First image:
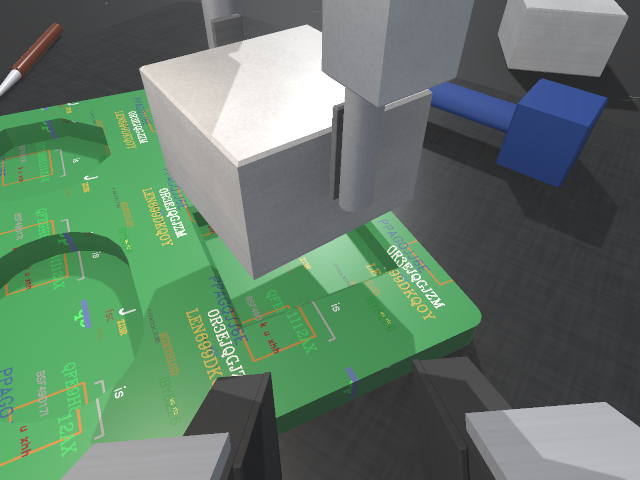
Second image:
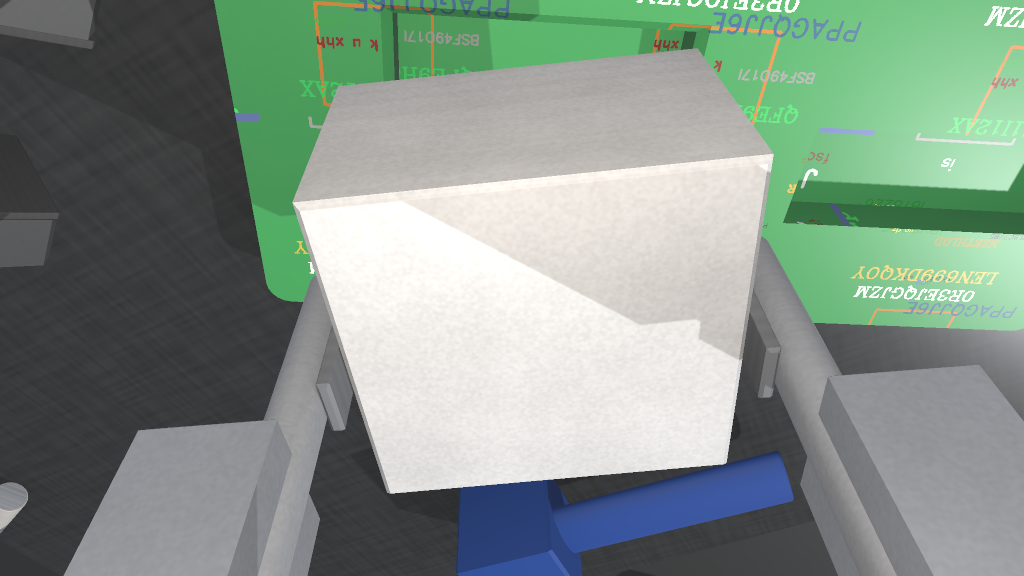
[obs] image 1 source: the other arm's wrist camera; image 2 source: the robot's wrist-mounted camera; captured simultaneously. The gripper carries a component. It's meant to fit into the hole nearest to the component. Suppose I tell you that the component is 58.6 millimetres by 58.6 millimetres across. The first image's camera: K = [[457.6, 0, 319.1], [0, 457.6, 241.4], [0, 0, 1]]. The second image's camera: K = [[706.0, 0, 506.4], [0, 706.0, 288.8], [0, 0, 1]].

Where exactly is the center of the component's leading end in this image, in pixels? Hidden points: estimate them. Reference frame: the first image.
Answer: (286, 188)
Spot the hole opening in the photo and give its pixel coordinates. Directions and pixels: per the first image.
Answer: (290, 235)
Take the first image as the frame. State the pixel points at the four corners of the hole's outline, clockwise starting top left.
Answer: (191, 209), (325, 172), (400, 263), (242, 323)
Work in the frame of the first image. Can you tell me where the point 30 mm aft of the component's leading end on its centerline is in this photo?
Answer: (282, 106)
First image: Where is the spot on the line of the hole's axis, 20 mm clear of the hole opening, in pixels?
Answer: (289, 194)
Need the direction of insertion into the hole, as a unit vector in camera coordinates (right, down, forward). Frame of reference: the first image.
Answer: [-0.03, 0.70, 0.71]
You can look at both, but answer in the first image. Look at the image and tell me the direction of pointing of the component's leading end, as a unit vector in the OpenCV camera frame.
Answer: [-0.01, 0.71, 0.71]
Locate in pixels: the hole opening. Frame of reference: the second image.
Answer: (533, 163)
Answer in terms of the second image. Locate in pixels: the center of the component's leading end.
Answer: (529, 217)
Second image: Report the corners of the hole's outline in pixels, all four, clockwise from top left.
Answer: (391, 16), (699, 35), (642, 277), (399, 266)
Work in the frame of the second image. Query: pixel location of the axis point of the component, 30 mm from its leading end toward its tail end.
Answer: (541, 320)
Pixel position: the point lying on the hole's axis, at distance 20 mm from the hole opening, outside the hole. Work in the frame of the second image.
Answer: (537, 213)
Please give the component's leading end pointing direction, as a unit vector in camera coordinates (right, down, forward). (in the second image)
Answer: [-0.04, -0.61, 0.79]
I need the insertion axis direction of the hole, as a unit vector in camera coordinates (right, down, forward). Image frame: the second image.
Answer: [-0.02, -0.62, 0.78]
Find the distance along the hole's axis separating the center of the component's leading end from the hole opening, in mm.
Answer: 24 mm
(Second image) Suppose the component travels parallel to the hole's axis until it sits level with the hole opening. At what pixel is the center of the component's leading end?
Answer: (525, 155)
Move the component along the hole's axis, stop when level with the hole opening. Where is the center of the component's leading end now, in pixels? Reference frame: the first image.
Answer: (288, 239)
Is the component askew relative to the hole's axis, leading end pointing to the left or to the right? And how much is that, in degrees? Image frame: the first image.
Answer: right, 1.2 degrees
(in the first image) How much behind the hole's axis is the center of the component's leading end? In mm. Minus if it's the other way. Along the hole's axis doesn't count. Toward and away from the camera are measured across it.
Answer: -2
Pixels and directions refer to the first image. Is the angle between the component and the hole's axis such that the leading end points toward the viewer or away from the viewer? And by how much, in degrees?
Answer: toward, 0.7 degrees
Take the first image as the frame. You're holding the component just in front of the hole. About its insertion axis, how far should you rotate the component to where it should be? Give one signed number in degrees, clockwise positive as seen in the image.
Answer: +9.2°
